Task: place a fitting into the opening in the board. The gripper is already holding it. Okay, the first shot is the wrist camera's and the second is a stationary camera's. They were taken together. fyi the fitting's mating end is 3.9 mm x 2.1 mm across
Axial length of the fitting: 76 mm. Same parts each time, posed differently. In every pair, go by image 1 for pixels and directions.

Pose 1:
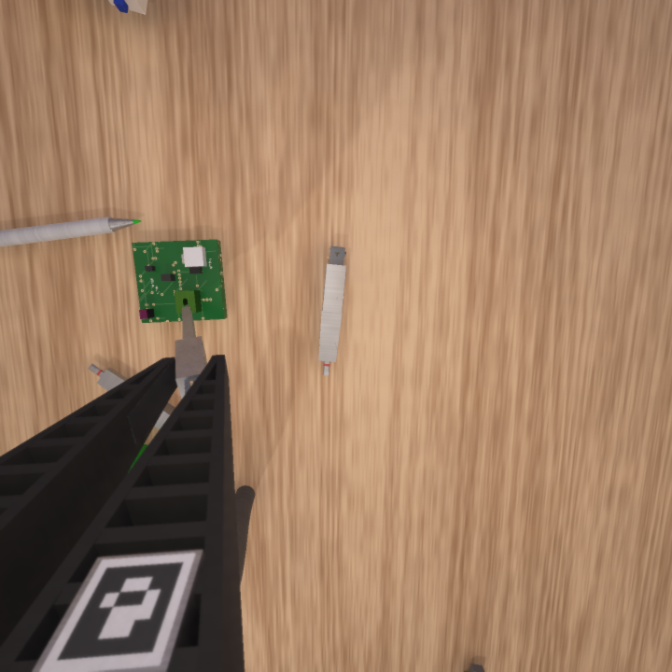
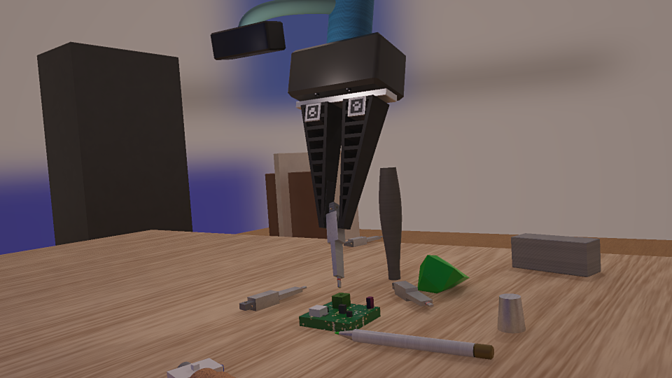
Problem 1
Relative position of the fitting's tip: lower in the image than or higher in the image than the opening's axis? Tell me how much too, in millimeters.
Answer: lower, 3.1 mm

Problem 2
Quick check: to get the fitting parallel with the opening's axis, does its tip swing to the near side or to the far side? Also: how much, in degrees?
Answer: near side, 16°
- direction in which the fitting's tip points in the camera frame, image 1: [-0.36, -0.53, 0.77]

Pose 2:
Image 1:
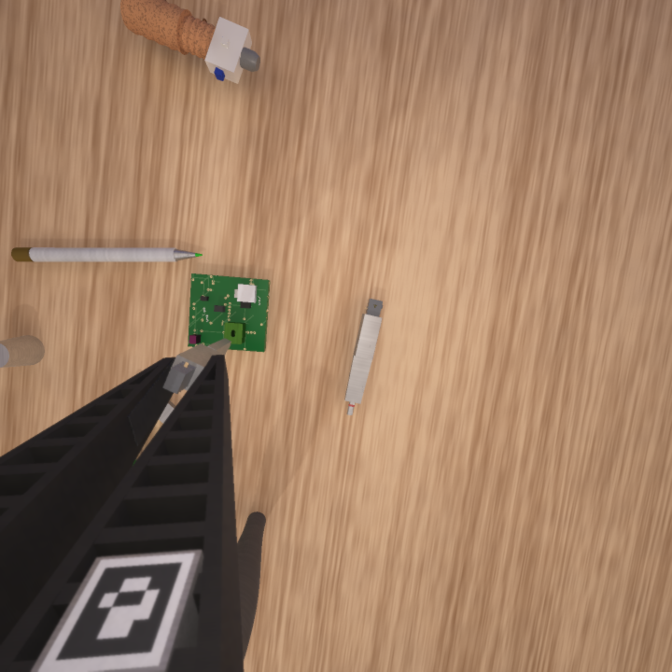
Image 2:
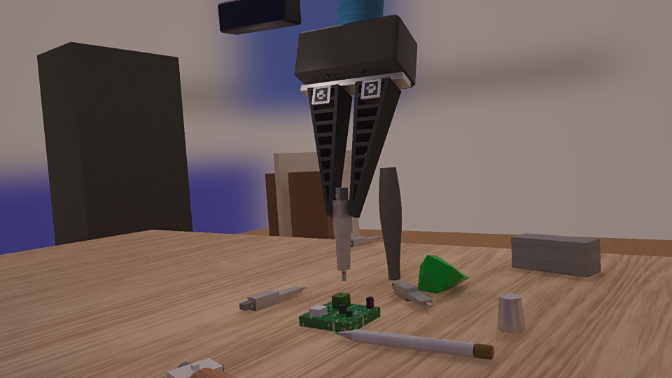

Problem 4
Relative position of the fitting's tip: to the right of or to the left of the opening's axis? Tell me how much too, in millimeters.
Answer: left, 0.5 mm

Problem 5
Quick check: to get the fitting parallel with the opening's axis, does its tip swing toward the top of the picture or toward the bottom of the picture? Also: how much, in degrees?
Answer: down, 3°
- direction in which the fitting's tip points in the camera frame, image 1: [-0.04, -0.14, 0.99]

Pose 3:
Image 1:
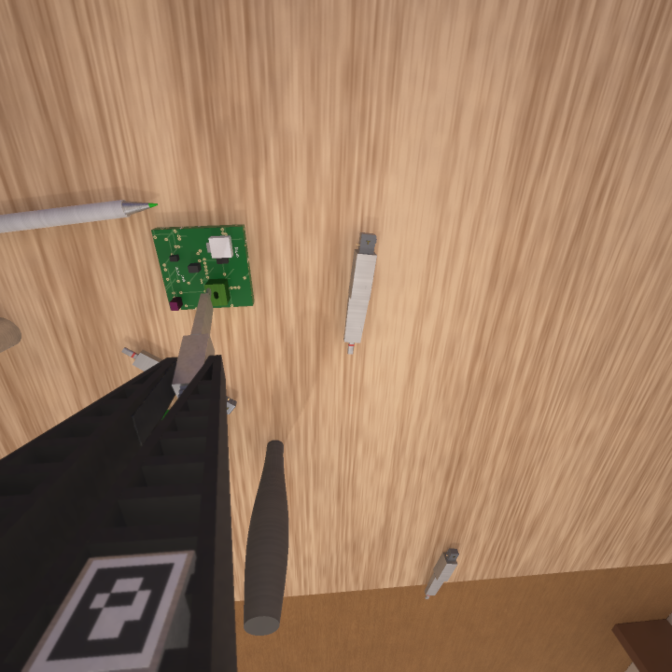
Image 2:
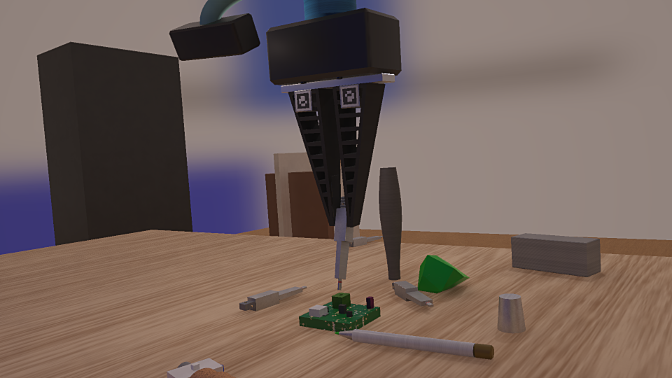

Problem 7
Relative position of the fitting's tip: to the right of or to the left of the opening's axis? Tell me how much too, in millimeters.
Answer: left, 1.9 mm

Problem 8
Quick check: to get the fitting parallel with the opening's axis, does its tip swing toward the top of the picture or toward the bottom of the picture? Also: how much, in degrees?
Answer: down, 18°
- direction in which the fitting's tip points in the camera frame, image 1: [-0.14, -0.70, 0.70]

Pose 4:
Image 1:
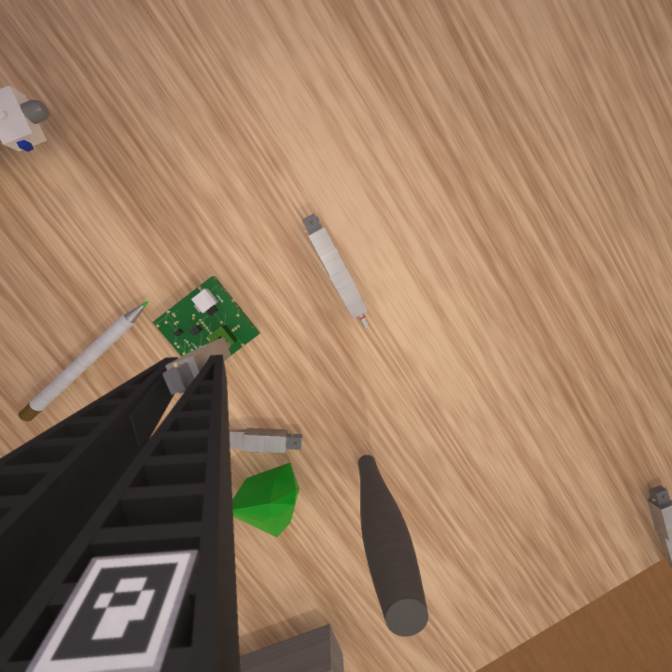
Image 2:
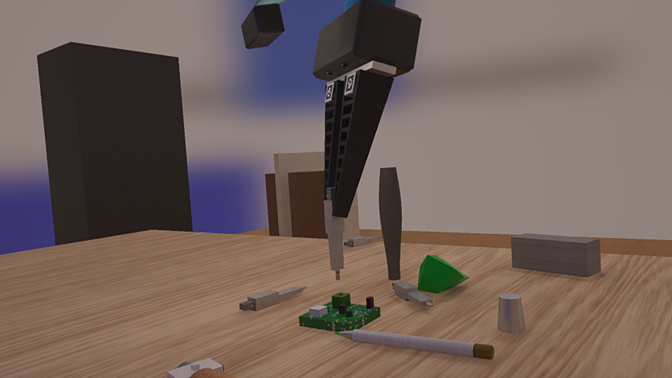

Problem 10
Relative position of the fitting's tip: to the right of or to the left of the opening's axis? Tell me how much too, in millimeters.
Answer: right, 6.9 mm

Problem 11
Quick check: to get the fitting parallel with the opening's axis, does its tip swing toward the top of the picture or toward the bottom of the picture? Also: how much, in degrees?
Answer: 0°
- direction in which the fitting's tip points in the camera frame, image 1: [-0.04, -0.16, 0.99]

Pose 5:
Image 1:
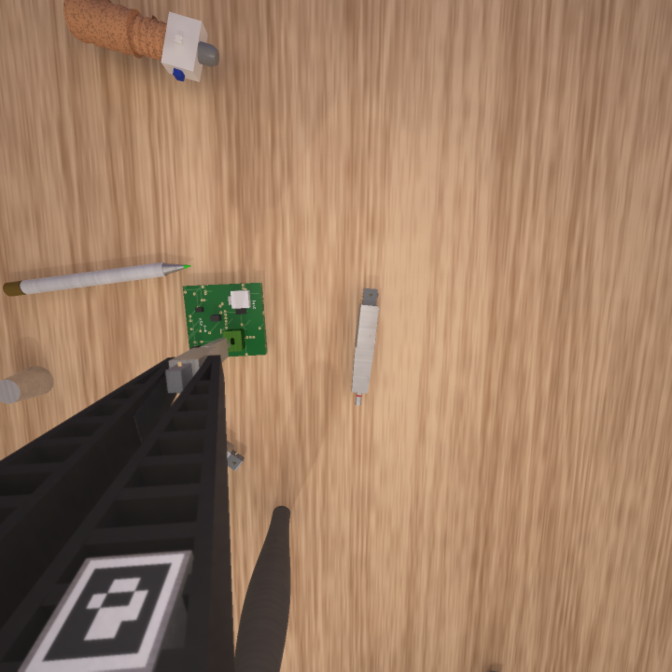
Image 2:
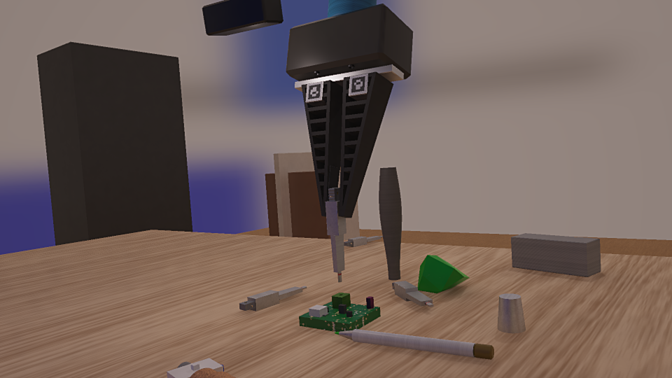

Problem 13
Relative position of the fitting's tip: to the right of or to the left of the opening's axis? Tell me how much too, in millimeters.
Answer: 0.0 mm

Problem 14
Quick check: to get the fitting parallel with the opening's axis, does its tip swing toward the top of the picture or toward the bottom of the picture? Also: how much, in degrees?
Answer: 0°
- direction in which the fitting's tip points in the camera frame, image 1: [-0.04, -0.15, 0.99]

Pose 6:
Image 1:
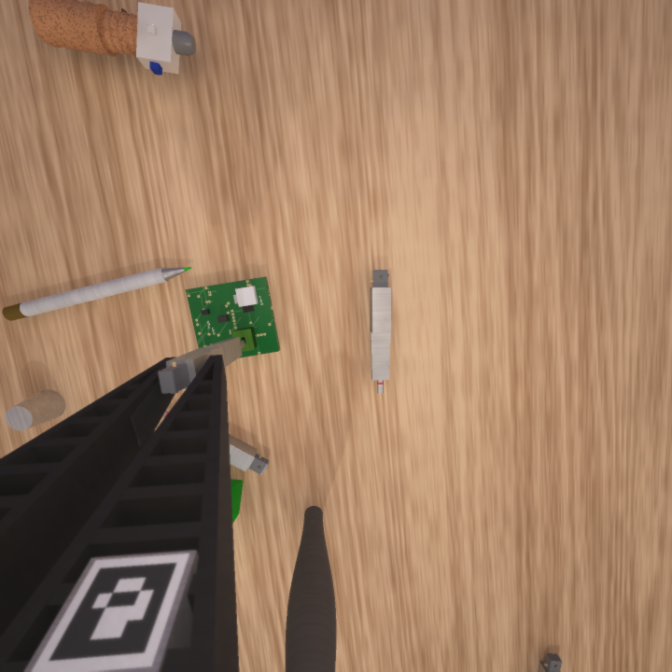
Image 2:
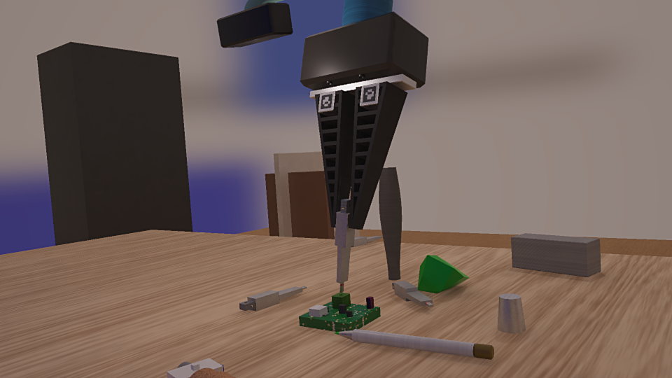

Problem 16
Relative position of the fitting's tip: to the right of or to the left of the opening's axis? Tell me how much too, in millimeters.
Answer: right, 0.2 mm

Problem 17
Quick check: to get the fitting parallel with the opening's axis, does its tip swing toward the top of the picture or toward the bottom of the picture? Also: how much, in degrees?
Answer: down, 1°
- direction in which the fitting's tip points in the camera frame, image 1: [0.10, -0.16, 0.98]
